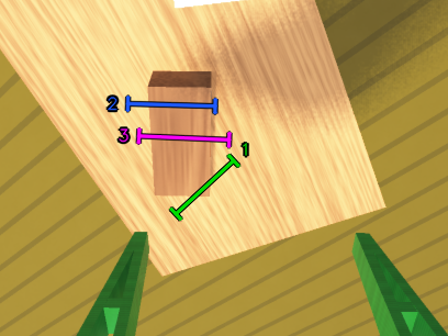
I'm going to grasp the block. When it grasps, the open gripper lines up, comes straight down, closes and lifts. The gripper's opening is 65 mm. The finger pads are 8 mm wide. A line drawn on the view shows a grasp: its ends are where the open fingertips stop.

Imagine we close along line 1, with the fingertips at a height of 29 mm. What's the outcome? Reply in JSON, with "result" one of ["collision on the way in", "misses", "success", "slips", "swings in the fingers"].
{"result": "misses"}
